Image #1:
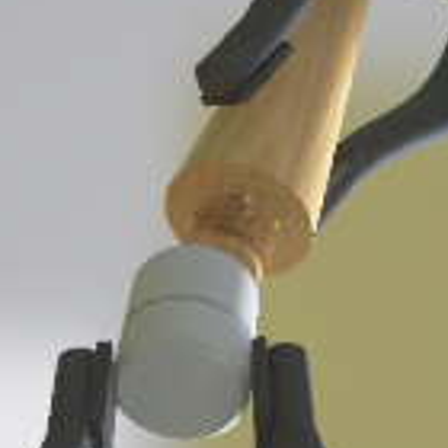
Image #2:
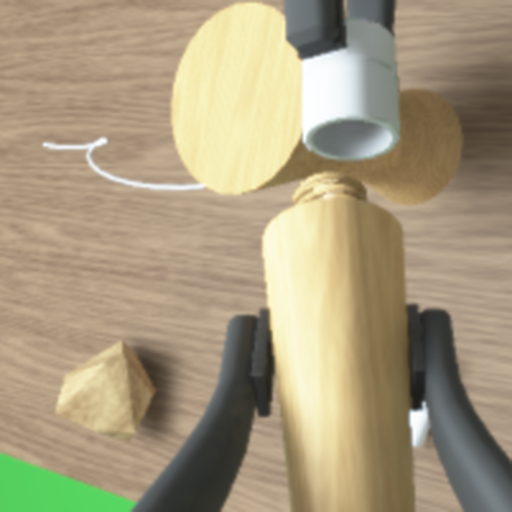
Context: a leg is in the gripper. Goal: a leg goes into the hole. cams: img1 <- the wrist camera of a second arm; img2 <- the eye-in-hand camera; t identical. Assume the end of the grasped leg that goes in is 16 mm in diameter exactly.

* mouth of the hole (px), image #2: (351, 139)
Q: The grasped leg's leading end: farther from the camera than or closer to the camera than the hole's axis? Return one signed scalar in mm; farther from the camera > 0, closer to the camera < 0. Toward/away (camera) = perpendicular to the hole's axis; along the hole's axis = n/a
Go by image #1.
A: 3.5
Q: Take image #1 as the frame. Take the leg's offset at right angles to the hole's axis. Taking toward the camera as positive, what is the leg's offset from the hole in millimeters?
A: -3.5 mm
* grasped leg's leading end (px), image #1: (218, 267)
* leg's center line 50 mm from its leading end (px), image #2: (346, 415)
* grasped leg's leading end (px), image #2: (330, 195)
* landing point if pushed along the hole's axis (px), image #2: (329, 138)
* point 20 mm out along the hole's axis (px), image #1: (205, 226)
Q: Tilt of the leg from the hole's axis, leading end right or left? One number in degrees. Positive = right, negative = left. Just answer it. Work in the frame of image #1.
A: -11
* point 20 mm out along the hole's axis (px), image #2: (354, 226)
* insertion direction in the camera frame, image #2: [-0.04, -0.95, 0.30]
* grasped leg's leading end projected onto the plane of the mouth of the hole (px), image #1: (212, 314)
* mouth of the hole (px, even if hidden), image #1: (195, 295)
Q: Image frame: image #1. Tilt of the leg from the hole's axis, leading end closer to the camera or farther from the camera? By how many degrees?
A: farther, 11°
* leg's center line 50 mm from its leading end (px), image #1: (289, 97)
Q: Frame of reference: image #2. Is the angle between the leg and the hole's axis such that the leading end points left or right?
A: left
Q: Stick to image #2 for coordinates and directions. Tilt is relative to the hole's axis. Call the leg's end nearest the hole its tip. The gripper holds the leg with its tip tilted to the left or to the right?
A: The tip is tilted to the left.
